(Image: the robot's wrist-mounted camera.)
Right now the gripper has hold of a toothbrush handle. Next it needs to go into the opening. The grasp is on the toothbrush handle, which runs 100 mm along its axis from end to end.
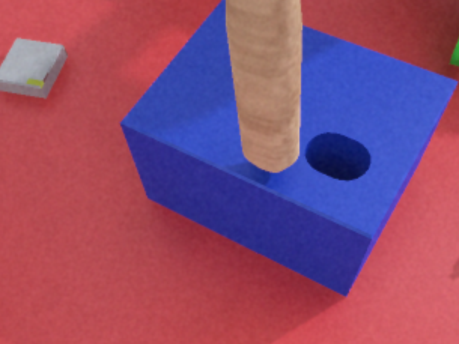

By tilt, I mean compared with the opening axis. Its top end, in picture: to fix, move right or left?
right

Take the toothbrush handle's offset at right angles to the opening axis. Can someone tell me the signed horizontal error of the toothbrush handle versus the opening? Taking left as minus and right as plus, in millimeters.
-15.9 mm

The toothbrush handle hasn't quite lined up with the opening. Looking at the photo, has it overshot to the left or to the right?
It has overshot to the left.

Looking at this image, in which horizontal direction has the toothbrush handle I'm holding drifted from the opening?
To the left.

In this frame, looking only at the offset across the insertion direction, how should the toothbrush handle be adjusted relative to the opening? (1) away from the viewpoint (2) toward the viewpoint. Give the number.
1

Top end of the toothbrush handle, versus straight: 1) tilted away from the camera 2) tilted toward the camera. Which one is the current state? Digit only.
1

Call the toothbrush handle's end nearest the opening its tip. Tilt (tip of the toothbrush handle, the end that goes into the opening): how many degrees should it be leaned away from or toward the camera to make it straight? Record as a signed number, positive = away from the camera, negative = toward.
1.5°
